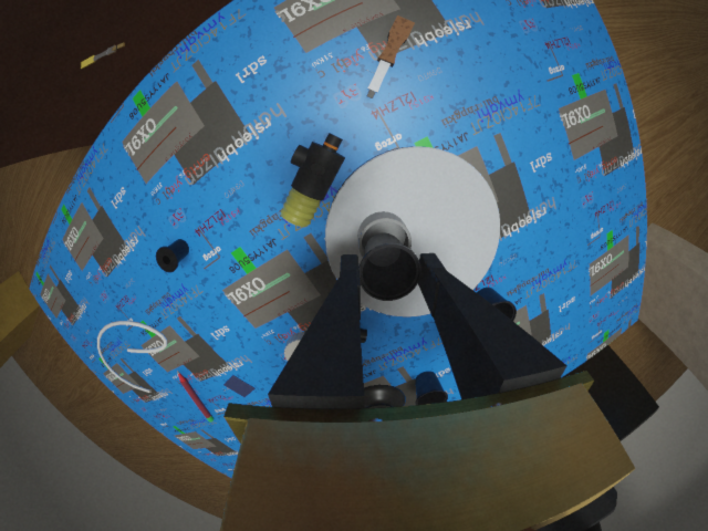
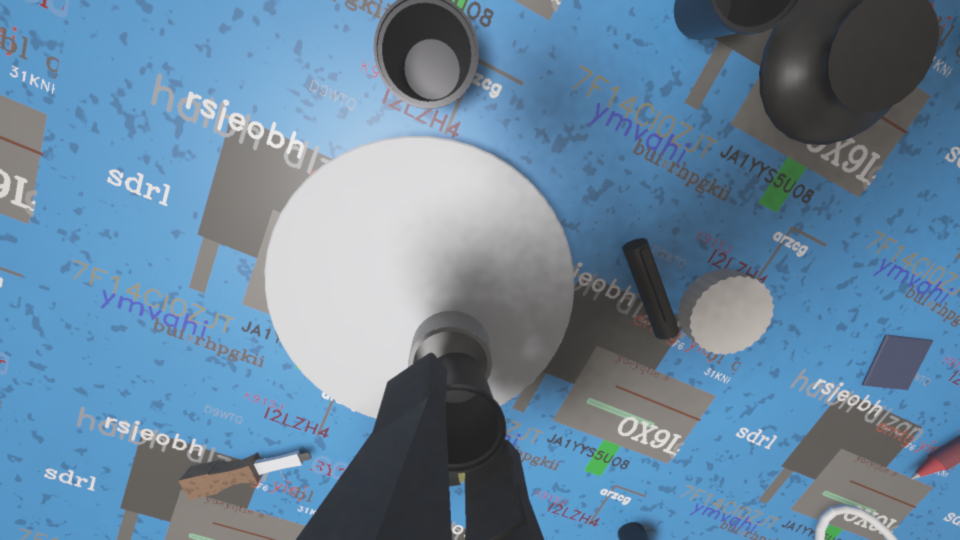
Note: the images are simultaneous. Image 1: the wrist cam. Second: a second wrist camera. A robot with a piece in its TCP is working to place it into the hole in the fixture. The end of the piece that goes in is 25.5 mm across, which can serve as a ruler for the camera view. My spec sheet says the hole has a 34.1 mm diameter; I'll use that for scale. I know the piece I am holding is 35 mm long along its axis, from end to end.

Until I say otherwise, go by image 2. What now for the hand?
It's lined up and straight, so guide it straight in.
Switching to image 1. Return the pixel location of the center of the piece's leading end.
[383, 250]
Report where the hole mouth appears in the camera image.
[385, 244]
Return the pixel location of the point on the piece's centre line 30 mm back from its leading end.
[389, 270]
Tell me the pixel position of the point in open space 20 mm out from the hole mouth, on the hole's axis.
[389, 255]
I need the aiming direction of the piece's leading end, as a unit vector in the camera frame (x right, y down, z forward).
[-0.02, -0.44, 0.90]
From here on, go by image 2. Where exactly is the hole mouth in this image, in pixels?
[450, 365]
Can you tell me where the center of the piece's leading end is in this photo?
[455, 378]
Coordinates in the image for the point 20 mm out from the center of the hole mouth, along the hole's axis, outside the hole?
[449, 390]
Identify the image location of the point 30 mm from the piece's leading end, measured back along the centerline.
[455, 423]
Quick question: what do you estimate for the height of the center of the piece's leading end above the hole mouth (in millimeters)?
8.9 mm
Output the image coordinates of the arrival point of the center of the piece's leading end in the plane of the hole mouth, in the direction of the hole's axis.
[455, 367]
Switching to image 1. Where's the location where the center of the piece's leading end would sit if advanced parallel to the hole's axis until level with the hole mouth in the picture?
[381, 245]
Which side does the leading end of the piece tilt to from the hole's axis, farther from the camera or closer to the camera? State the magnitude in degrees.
0°
